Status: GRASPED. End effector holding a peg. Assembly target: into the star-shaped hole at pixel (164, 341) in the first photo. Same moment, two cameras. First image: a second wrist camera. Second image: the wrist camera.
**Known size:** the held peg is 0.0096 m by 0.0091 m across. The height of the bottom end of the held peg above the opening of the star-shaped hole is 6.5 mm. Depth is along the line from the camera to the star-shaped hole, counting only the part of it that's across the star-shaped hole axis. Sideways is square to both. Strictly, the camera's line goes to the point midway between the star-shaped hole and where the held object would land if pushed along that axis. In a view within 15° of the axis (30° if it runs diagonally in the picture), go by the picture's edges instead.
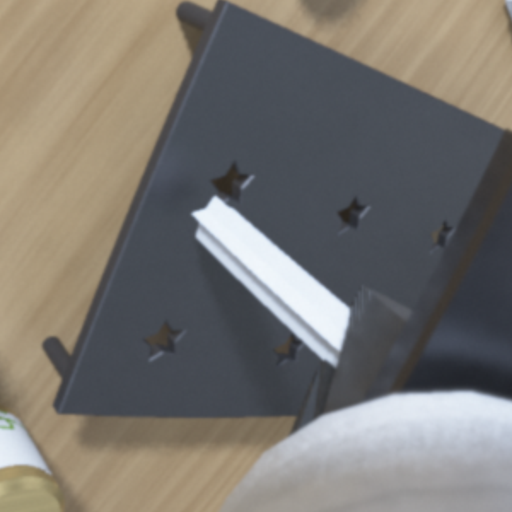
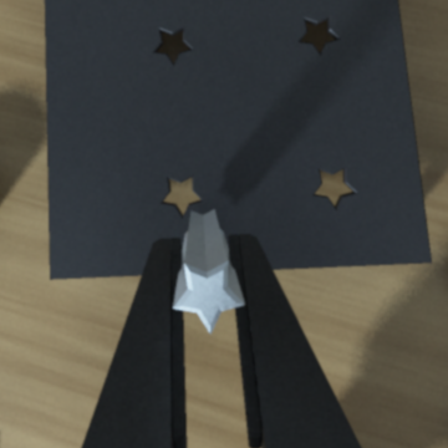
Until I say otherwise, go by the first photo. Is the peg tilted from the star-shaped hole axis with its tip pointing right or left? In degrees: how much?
2° right
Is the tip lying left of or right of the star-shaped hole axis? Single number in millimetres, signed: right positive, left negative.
26.4
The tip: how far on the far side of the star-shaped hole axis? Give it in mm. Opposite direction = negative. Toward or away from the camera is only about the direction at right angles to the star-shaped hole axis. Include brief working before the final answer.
Tip at [209, 216], star-shaped hole at [164, 341]
Gap along the axis ≈ 6.5 mm
Pushed straight in, it lands at [194, 203]
Its miss has a component of 76.8 px towards the camera
Scale that way ≈ 3.37 px/mm
Offset = 76.8 / 3.37 = 22.8 mm
=> -22.8
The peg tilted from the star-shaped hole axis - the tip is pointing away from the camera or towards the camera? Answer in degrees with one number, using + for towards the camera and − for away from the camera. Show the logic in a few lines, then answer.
Tip at [209, 216]
30 mm back along its center line: [294, 293]
If it were straight, that would be at [297, 287]
The difference has a component of 2.1 px away from the camera
At about 3.66 px/mm, that's 2.1 / 3.66 = 0.6 mm
Its rear end leans asin(0.6 / 30) = 1° that way, so its tip points towards the camera
=> 1
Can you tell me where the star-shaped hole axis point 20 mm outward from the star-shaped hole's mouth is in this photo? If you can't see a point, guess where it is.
[210, 391]
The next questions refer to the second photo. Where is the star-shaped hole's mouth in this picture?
[334, 186]
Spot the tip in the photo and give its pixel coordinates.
[203, 226]
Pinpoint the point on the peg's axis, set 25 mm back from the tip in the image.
[204, 240]
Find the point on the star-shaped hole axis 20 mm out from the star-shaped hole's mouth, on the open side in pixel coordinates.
[349, 191]
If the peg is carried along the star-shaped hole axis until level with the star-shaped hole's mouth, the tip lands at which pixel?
[204, 223]
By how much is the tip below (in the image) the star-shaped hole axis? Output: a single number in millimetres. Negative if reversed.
9.4
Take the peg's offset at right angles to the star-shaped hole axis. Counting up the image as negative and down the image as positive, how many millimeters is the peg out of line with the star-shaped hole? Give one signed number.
+9.4 mm
